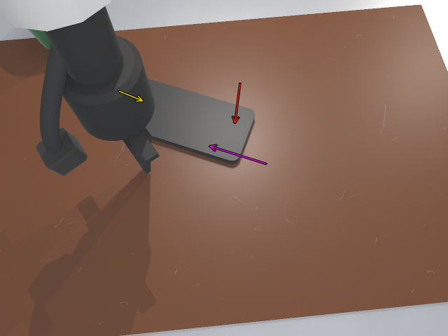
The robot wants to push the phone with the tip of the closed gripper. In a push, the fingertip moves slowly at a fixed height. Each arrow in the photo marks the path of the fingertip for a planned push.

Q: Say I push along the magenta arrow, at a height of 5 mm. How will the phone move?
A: It slides, and turns clockwise by about 10° (seen from above).

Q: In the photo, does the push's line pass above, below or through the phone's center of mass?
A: Below it

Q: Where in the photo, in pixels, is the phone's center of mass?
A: [187, 119]

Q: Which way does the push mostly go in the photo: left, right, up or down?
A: left

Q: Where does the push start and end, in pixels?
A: From [266, 163] to [210, 146]
